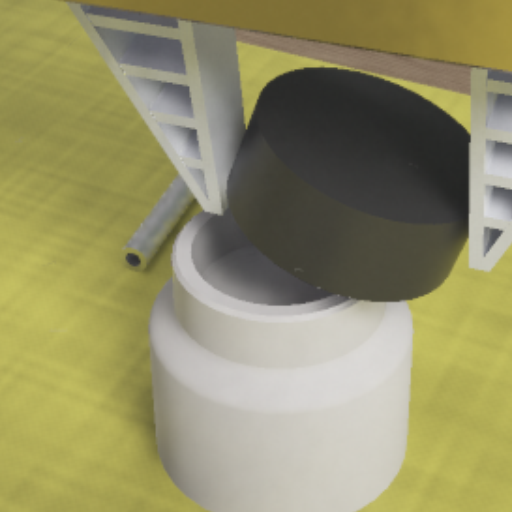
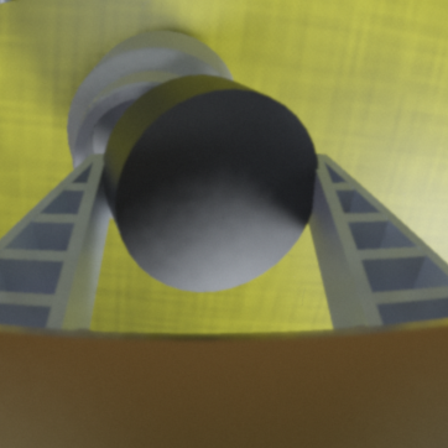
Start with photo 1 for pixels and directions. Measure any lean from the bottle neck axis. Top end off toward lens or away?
toward
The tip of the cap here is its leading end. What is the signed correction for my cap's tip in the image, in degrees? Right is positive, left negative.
18°
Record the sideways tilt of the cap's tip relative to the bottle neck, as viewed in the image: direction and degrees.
Left, 18°
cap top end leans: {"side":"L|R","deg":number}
{"side":"R","deg":18}
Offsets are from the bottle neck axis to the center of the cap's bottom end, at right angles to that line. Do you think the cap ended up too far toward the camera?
Yes
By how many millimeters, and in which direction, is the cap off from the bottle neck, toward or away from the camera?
1.9 mm toward the camera
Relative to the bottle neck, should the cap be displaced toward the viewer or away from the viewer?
Away from the viewer
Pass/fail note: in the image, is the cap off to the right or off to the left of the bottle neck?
Off to the right
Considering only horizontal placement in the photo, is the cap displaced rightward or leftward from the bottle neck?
It's displaced rightward.
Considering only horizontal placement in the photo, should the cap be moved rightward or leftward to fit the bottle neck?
It should be moved leftward.
